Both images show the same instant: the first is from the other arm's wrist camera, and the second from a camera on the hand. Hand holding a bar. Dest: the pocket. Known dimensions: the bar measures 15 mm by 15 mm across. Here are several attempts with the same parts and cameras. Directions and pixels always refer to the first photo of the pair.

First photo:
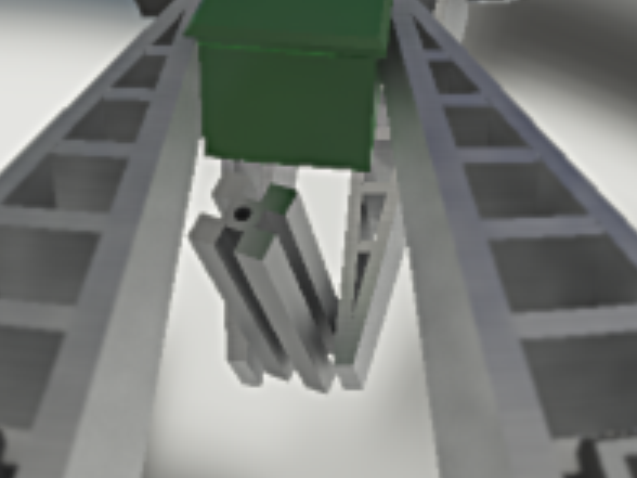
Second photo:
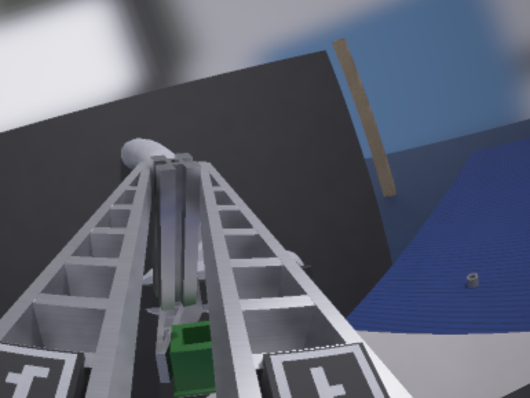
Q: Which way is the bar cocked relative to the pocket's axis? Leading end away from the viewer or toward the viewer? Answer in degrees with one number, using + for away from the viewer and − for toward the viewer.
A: -16.1

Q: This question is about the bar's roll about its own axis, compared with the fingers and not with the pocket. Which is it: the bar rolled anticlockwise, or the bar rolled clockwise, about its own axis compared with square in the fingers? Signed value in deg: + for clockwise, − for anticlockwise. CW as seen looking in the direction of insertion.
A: -16.9

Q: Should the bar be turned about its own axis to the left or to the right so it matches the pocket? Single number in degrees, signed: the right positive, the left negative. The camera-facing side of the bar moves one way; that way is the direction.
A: 16.9

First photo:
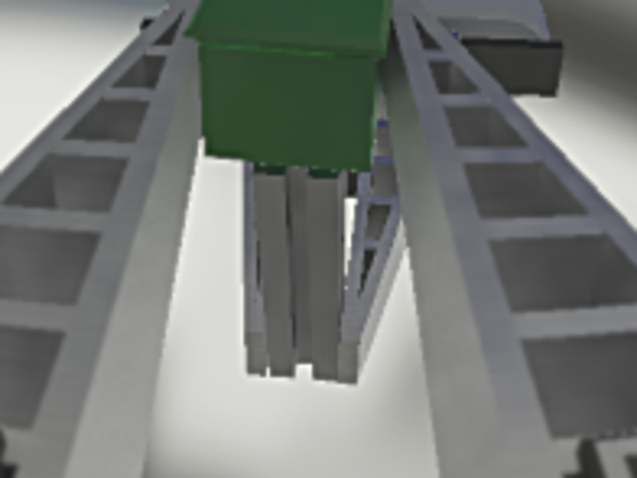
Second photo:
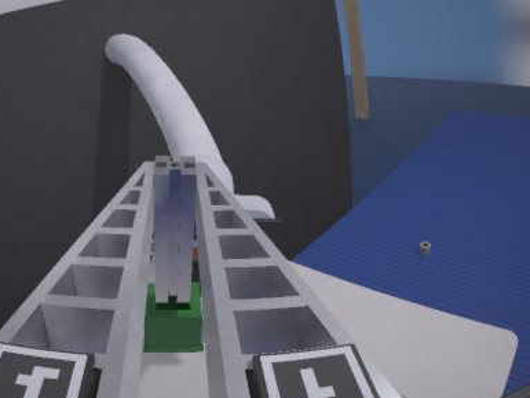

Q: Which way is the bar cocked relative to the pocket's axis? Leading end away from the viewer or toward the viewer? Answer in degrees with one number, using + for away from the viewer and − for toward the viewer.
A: -5.9

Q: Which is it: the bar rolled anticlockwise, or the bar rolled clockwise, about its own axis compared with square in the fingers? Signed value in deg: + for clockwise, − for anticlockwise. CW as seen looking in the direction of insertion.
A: 0.0

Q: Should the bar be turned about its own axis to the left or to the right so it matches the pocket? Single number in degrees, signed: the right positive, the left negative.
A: -1.3
